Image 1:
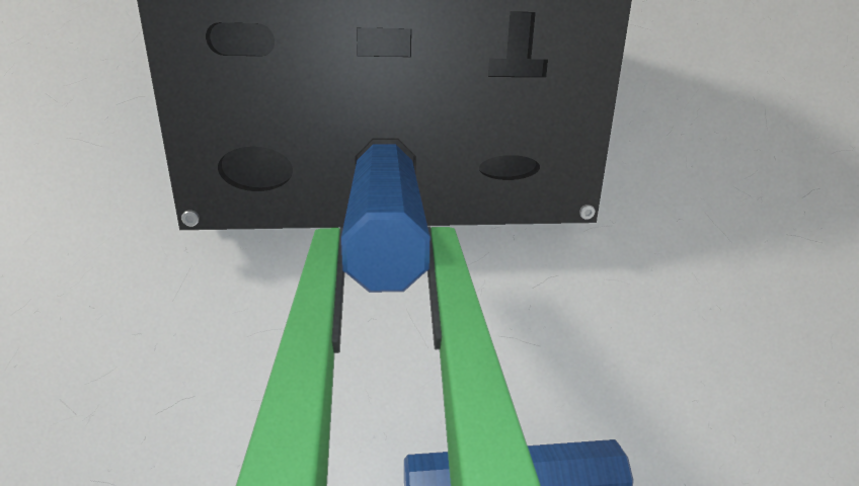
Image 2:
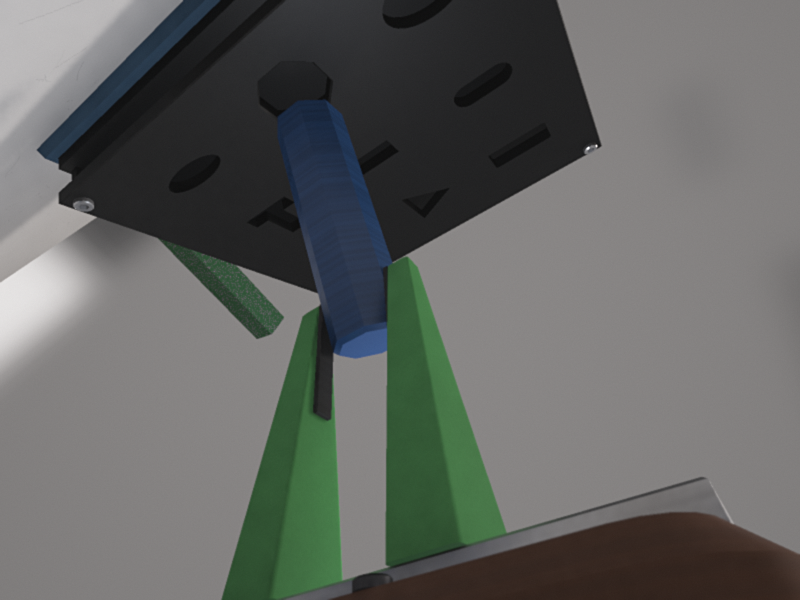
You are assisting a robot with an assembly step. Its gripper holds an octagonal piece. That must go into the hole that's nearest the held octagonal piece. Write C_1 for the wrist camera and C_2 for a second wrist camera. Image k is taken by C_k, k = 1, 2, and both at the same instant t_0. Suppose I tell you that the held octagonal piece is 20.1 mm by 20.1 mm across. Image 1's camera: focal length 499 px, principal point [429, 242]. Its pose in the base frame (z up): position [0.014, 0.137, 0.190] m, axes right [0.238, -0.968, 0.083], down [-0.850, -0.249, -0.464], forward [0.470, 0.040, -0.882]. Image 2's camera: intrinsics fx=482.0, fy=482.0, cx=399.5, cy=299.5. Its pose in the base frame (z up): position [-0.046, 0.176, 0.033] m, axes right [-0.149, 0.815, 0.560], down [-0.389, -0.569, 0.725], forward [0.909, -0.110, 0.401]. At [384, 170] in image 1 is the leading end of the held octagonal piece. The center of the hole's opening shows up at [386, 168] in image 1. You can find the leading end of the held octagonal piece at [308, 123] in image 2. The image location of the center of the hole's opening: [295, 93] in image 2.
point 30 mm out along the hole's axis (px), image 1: [388, 190]
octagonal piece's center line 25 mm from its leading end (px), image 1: [385, 190]
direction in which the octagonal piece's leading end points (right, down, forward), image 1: [-0.09, -0.39, 0.92]
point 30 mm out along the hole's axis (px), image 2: [314, 165]
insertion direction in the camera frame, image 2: [-0.28, -0.88, 0.38]
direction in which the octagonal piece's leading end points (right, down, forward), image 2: [-0.29, -0.87, 0.39]
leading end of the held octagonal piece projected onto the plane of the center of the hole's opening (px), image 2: [301, 96]
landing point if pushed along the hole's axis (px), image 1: [384, 163]
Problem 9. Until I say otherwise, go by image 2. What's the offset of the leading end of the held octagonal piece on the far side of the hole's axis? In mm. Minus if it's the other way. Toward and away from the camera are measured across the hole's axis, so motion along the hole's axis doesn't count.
1.5
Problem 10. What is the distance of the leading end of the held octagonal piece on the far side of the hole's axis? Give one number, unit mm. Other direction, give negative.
1.5
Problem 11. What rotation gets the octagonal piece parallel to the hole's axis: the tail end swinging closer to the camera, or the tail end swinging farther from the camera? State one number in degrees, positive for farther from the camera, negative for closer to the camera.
1
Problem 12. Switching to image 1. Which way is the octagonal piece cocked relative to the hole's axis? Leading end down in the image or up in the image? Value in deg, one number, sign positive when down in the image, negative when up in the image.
0
